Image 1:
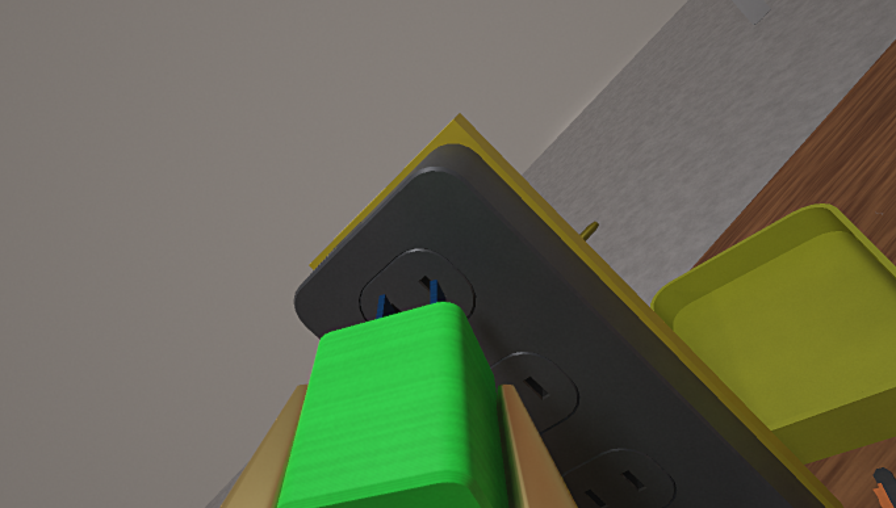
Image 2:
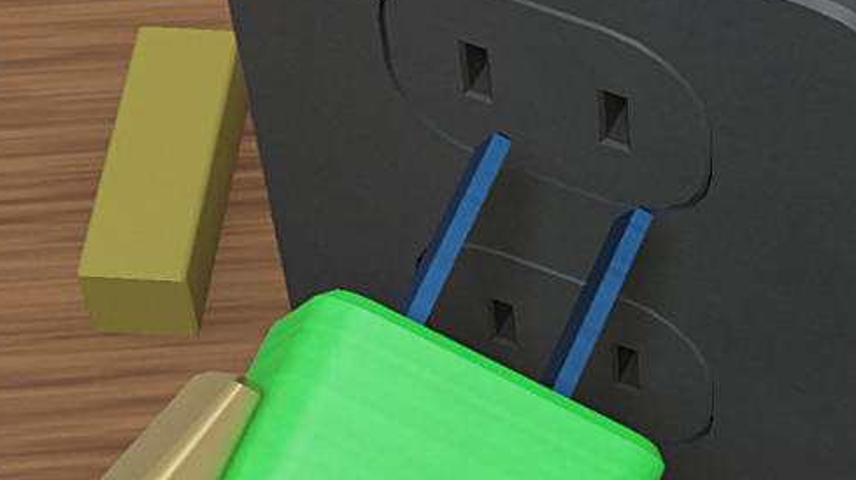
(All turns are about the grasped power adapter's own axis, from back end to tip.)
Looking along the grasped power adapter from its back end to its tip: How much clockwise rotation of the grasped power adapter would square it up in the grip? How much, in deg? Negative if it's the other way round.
21
